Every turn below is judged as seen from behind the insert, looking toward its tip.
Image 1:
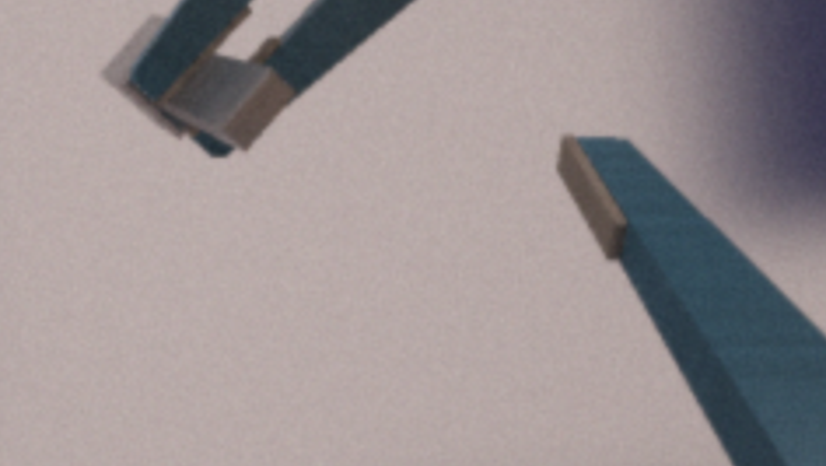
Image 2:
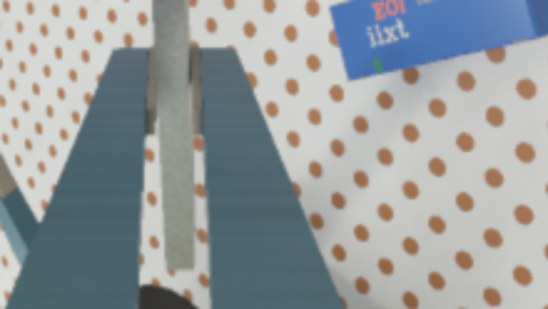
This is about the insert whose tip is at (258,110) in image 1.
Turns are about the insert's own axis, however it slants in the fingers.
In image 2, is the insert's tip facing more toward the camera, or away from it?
away
